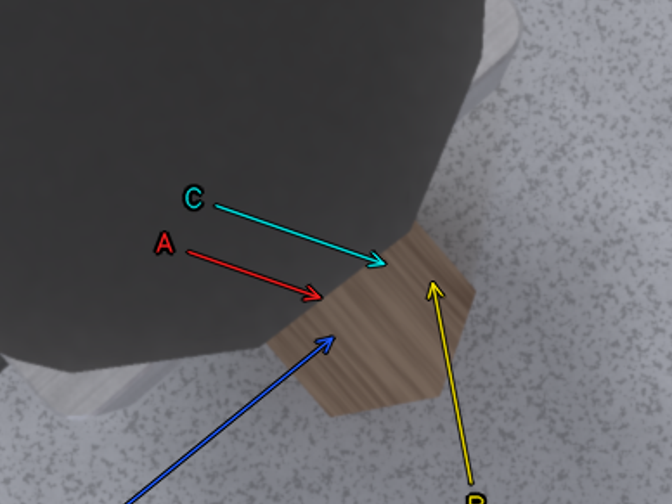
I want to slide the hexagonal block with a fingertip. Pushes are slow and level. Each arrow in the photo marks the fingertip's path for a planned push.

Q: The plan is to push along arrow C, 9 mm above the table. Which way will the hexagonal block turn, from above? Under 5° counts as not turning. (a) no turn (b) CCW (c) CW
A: c
